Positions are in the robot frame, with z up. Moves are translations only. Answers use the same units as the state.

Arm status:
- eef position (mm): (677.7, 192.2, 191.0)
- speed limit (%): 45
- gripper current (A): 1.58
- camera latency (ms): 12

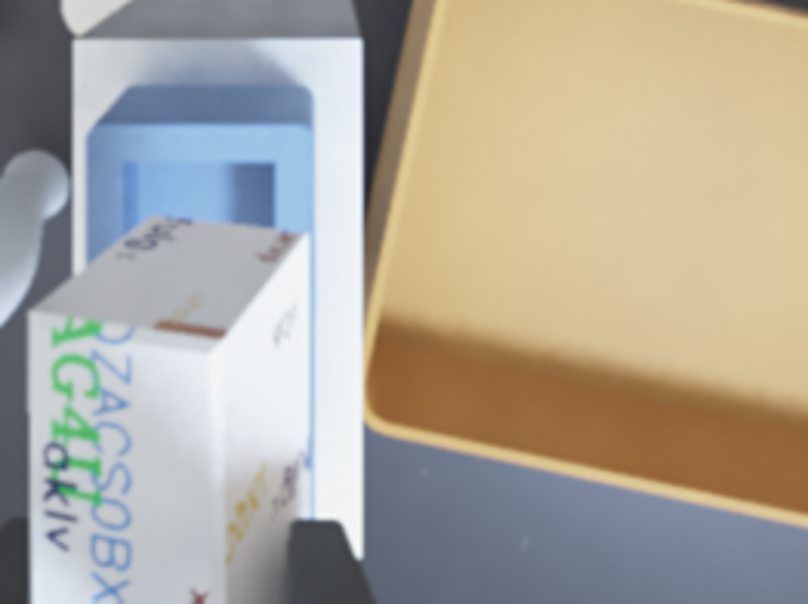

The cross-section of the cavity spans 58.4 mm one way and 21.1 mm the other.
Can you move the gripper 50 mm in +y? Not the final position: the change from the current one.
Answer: (0.0, 50.0, 0.0)

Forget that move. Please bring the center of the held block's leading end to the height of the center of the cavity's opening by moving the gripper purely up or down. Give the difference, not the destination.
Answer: (0.0, 0.0, -31.1)
